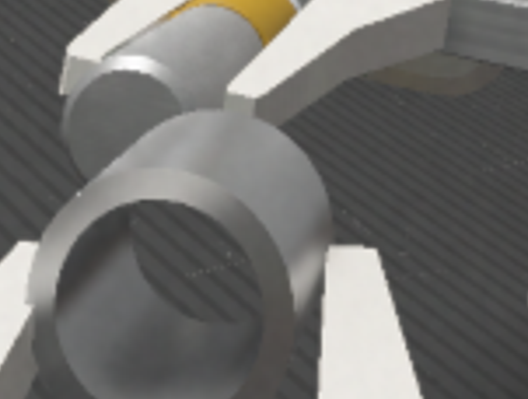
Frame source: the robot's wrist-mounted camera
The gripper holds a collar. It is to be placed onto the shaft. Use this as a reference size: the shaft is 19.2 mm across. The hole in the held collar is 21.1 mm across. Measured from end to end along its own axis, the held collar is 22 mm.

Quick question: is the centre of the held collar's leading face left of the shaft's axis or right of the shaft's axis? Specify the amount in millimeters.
Right, 16.9 mm

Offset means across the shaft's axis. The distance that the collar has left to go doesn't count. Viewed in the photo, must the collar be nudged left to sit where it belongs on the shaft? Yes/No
Yes

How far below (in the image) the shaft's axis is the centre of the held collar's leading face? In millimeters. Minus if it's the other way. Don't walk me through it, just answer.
5.7

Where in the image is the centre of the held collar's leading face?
(218, 229)

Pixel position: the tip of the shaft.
(126, 132)

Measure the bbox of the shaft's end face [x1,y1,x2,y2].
[67, 69, 186, 196]

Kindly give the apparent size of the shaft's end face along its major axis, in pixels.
128 px

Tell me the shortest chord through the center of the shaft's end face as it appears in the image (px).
118 px

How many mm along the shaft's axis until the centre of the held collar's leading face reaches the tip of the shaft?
16.2 mm

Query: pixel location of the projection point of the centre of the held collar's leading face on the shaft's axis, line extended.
(78, 171)

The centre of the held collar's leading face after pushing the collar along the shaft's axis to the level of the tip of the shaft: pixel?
(252, 183)
